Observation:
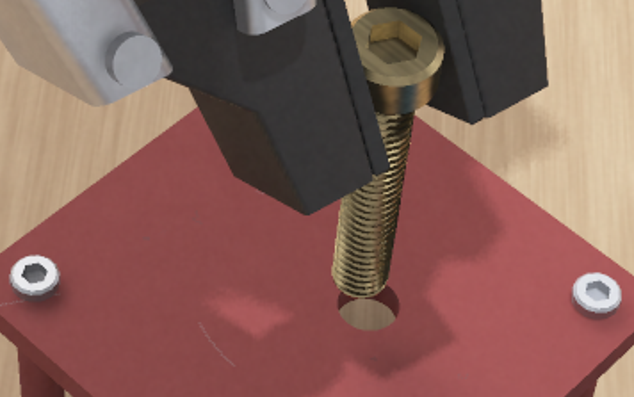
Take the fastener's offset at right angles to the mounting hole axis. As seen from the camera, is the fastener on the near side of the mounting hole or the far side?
near

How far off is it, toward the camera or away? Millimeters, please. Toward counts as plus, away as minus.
+1.3 mm

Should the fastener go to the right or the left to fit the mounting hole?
It should go to the right.

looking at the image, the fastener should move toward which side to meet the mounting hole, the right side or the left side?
the right side

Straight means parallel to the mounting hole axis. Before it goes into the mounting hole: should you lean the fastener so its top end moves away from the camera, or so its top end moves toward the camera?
away
